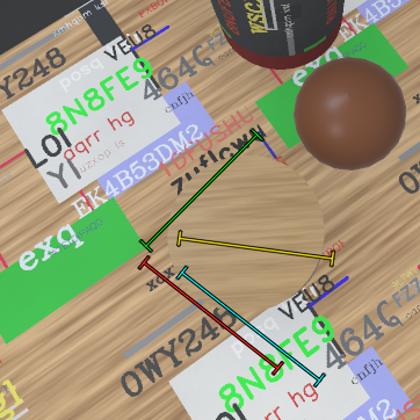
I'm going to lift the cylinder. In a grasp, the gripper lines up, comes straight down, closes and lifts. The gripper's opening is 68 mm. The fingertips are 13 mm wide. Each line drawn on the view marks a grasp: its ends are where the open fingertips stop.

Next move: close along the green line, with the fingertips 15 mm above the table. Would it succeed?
No.
